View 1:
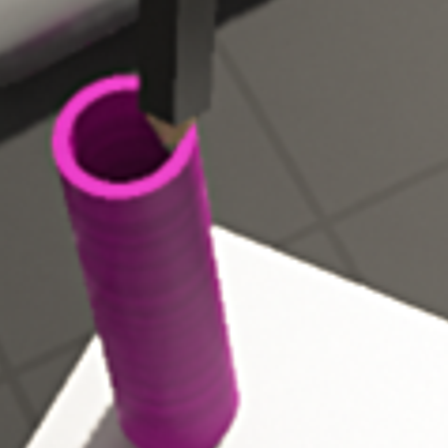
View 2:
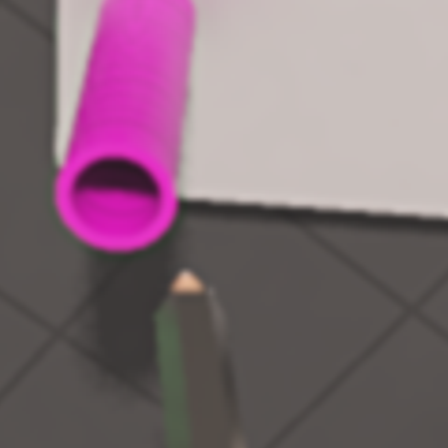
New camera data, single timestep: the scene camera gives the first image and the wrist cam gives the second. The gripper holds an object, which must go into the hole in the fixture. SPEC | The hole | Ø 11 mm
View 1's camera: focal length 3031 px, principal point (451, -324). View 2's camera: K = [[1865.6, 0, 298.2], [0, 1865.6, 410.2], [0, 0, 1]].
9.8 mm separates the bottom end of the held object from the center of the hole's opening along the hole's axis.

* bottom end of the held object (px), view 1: (172, 148)
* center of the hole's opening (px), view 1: (124, 136)
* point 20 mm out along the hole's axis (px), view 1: (100, 19)
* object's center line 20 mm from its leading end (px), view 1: (175, 27)
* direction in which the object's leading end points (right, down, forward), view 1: [-0.09, 0.65, 0.75]
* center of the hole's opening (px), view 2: (116, 196)
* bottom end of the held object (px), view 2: (185, 275)
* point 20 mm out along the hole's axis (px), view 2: (101, 281)
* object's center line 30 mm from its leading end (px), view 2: (201, 411)
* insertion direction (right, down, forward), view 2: [0.00, -0.56, 0.83]
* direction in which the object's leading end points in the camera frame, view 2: [-0.11, -0.52, 0.85]
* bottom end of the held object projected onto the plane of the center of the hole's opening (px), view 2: (189, 234)
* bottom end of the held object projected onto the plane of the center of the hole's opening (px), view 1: (182, 203)
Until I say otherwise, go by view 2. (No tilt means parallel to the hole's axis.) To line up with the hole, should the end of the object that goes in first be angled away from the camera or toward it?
toward
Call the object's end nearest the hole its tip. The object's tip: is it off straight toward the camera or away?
Away, by 3°.
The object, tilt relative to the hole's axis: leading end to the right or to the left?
left
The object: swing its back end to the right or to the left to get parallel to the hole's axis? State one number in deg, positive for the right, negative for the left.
-6
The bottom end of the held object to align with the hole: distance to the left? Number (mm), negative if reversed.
9.2
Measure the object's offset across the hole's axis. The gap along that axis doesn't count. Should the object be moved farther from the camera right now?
No
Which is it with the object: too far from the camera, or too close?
Too far from the camera, 3.5 mm.
